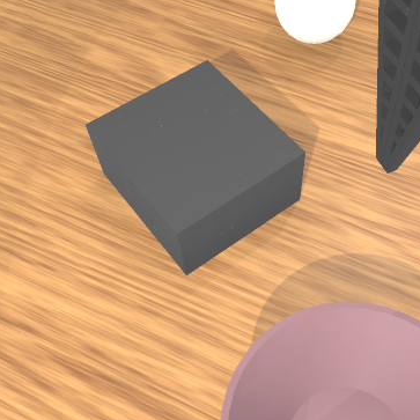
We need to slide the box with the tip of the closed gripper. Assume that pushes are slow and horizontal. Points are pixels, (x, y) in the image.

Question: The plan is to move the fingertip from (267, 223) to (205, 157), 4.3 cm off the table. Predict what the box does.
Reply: It slides along with almost no turn.
